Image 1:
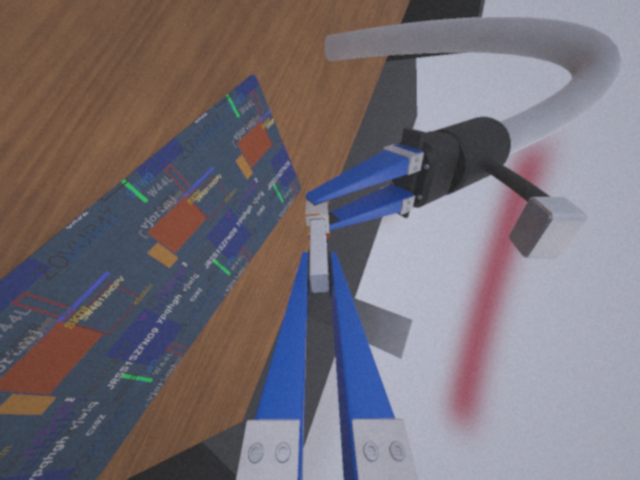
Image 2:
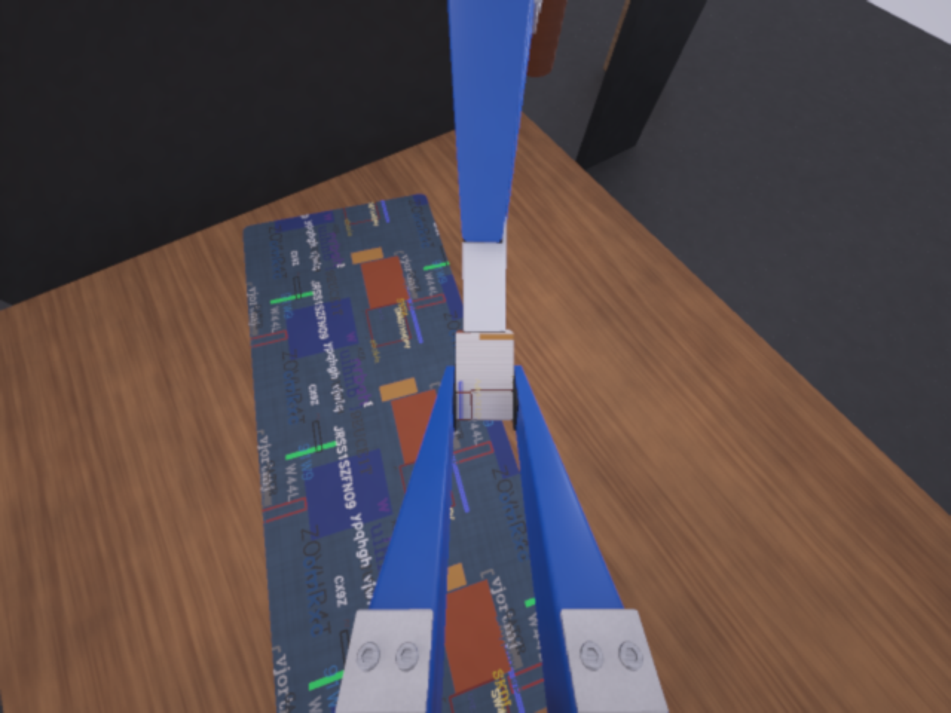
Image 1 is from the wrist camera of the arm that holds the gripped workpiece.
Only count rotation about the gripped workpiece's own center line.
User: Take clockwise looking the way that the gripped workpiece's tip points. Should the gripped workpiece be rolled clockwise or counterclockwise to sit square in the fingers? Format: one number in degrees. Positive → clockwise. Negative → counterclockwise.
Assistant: 6
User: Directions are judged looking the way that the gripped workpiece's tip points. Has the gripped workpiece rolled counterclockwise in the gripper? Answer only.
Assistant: yes
